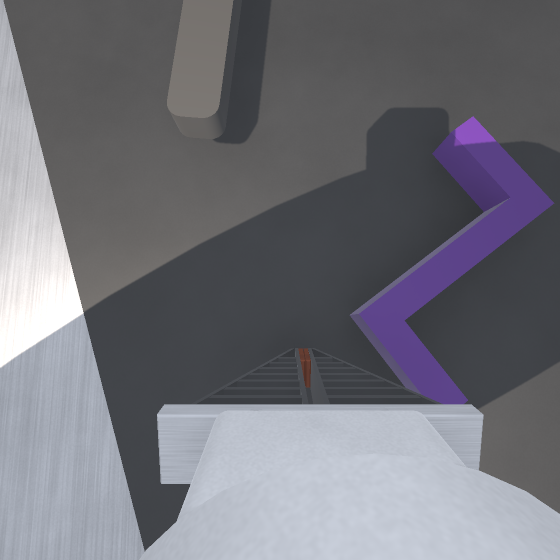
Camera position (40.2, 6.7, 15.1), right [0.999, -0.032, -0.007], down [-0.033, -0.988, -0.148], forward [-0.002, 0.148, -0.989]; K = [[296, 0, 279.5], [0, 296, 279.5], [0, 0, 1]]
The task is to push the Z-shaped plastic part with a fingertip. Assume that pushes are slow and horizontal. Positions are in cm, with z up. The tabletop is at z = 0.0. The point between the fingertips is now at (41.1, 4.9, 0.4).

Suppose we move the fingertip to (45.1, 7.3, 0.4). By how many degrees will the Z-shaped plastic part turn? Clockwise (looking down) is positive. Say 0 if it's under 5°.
0
